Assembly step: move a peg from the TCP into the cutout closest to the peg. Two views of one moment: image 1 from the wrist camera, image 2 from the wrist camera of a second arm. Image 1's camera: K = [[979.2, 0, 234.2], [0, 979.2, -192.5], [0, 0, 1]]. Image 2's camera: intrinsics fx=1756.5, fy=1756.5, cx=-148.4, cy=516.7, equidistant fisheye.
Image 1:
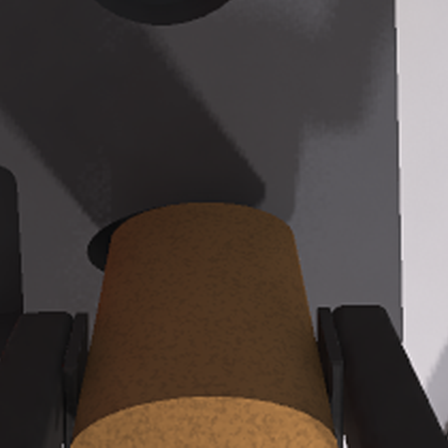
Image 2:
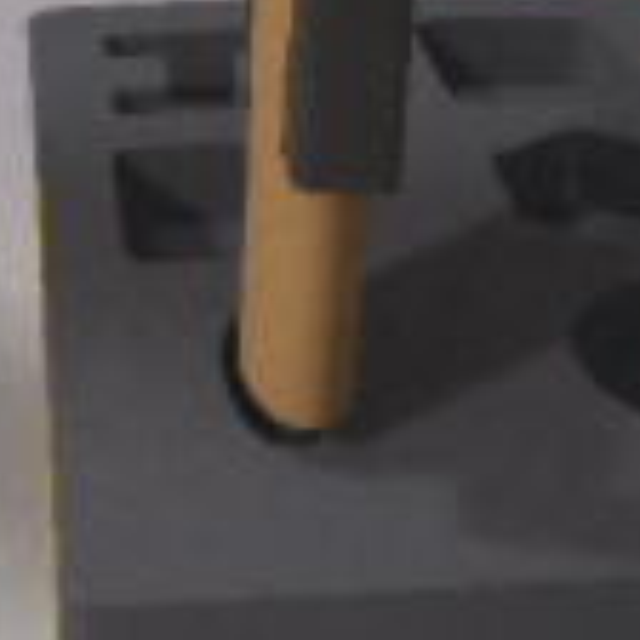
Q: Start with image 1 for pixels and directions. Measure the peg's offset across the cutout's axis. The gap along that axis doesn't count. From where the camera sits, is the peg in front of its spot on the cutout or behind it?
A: in front
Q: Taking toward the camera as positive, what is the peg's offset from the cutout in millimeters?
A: 1.1 mm
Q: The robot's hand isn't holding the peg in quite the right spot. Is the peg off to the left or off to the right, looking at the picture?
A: It's off to the right.
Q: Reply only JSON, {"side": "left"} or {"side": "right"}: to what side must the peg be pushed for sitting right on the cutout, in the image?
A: {"side": "left"}
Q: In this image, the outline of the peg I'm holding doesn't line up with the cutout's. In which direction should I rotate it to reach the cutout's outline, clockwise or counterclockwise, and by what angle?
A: Counterclockwise, 2°.
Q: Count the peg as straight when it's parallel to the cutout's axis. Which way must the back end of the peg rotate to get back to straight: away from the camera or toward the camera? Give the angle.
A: Away from the camera, 4°
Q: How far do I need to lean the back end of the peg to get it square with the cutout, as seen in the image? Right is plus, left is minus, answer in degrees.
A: 6°
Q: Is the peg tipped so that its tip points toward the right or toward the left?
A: Its tip points toward the right.
